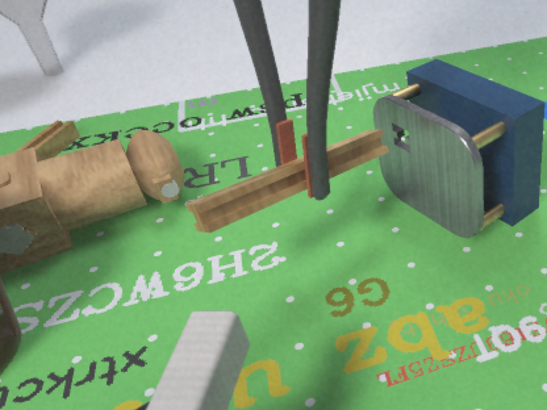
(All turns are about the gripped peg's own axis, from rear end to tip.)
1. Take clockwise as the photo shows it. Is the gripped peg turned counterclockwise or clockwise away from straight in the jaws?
Counterclockwise
